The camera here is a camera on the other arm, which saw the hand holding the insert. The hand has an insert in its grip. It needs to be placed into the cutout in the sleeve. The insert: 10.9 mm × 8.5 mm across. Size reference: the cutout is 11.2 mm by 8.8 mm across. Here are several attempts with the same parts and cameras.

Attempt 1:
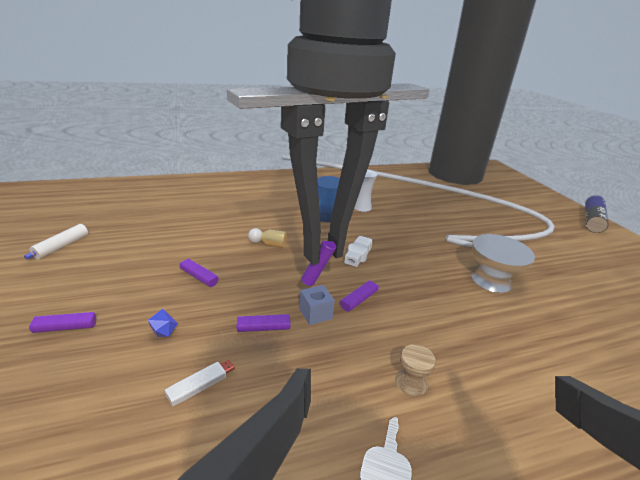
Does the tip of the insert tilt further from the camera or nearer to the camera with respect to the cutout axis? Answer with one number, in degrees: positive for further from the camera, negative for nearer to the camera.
+2.4
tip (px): x=307, y=280

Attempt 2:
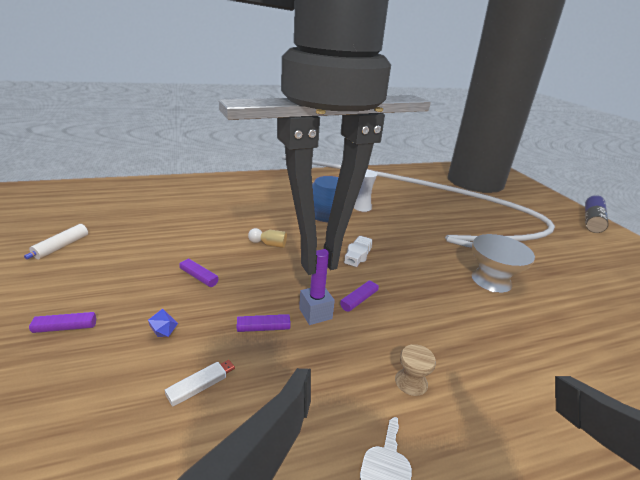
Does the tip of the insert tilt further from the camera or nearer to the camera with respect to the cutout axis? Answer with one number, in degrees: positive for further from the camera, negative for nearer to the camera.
0.0
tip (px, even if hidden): x=317, y=294

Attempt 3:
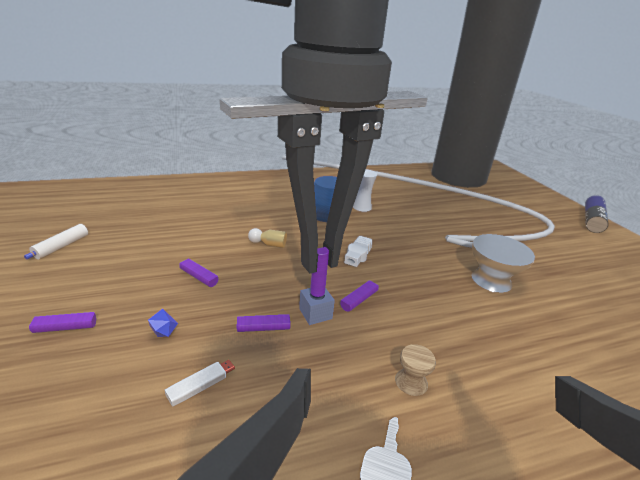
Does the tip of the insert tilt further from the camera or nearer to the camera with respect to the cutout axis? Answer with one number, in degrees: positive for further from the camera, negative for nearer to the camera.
0.0
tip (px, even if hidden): x=317, y=292

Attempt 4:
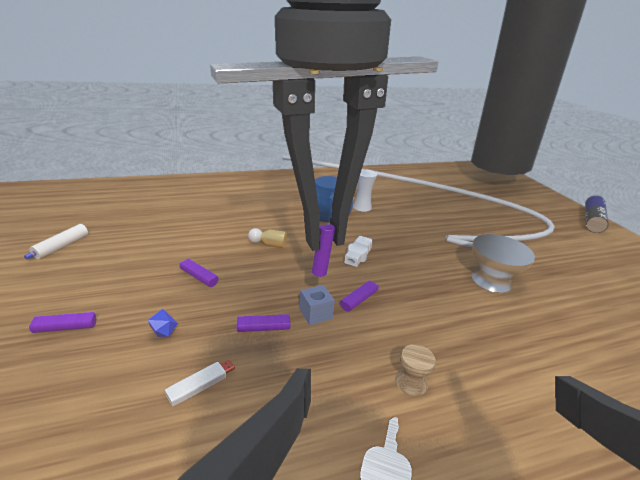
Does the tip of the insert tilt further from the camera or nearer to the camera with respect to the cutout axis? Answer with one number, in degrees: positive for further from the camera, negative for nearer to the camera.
-2.4
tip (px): x=319, y=272

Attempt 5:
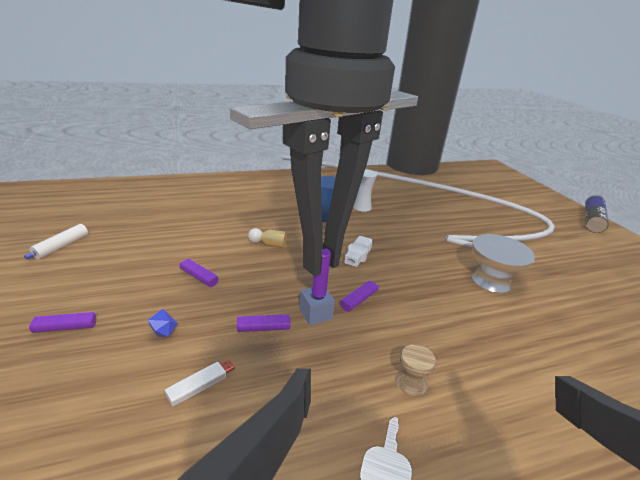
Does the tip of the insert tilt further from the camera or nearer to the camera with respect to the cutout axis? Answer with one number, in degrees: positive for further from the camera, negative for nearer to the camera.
+0.4
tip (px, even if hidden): x=319, y=293

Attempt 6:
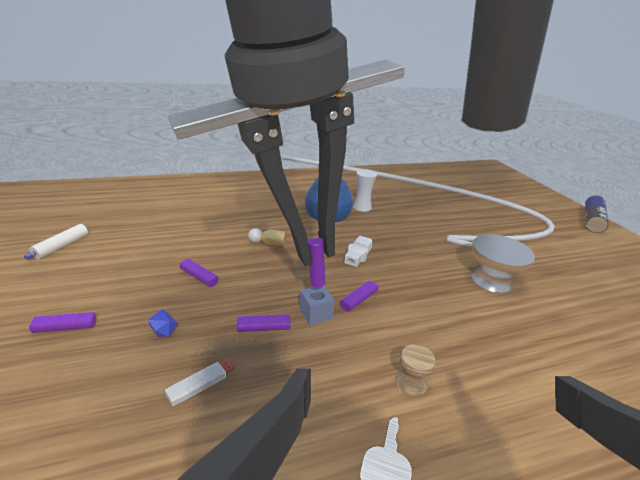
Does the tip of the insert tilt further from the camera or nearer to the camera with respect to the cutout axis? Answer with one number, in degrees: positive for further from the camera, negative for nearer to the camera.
+3.1
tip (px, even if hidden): x=318, y=283

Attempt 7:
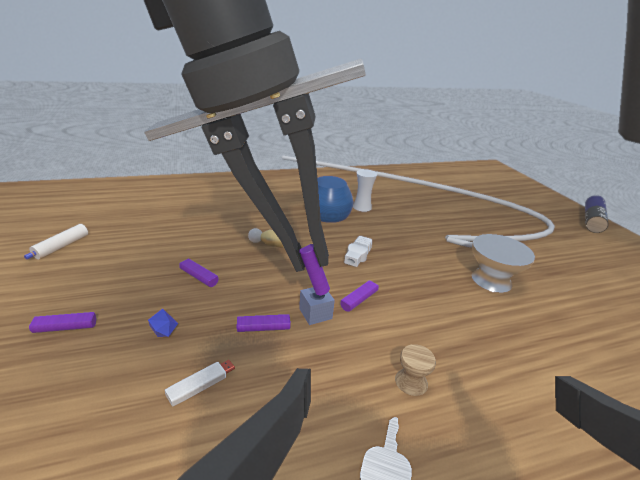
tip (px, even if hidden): x=322, y=290

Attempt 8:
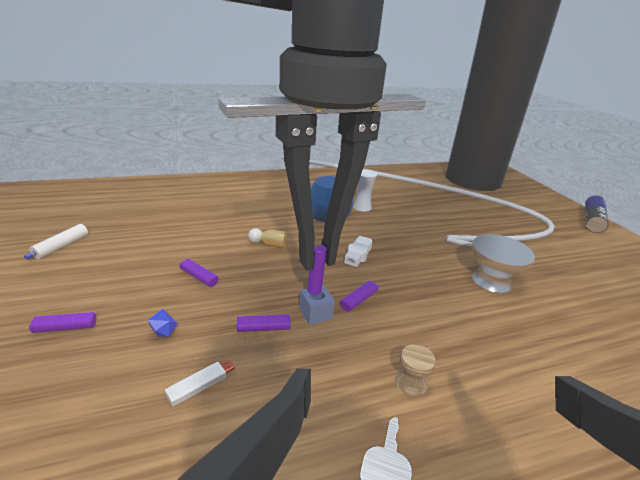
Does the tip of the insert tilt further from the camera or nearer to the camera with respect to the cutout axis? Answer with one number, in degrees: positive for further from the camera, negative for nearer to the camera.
-2.4
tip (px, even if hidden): x=314, y=290
